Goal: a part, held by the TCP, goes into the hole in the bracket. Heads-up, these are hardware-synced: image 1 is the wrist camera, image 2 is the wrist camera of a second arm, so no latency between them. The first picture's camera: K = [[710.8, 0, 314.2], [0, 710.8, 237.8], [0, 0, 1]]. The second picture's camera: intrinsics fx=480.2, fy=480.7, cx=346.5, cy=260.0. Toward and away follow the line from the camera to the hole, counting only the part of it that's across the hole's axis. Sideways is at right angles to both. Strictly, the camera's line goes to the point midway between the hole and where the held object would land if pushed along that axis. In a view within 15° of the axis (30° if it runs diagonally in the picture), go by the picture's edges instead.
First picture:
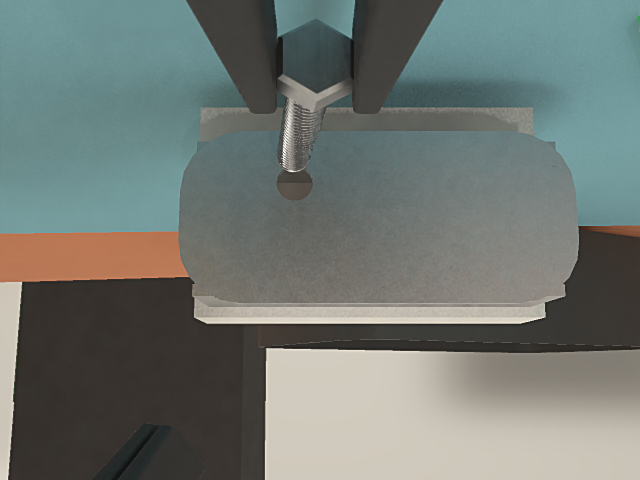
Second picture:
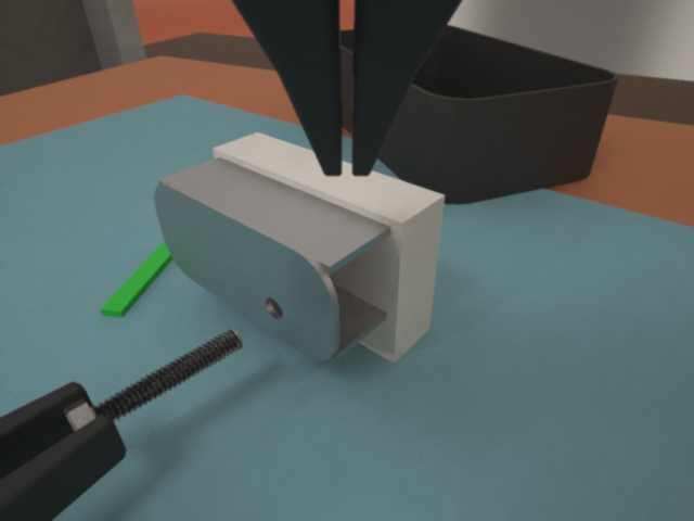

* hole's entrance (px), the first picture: (294, 183)
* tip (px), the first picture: (293, 156)
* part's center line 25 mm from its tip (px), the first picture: (302, 117)
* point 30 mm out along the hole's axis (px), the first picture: (290, 145)
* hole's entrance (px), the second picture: (274, 309)
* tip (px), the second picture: (236, 337)
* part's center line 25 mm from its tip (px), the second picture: (166, 378)
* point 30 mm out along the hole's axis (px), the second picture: (202, 356)
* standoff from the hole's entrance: 17 mm
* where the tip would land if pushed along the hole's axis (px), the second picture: (274, 312)
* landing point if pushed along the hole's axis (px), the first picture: (295, 176)
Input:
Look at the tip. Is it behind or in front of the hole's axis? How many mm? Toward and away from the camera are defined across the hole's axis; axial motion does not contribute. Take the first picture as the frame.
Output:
2 mm behind
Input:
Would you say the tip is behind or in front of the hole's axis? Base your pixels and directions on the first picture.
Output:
behind
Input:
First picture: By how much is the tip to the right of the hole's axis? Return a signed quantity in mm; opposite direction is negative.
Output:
0
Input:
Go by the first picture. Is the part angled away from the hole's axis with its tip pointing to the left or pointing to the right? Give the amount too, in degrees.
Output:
6° left
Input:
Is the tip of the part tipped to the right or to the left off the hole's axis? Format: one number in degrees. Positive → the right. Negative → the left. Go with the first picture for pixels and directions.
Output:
-6
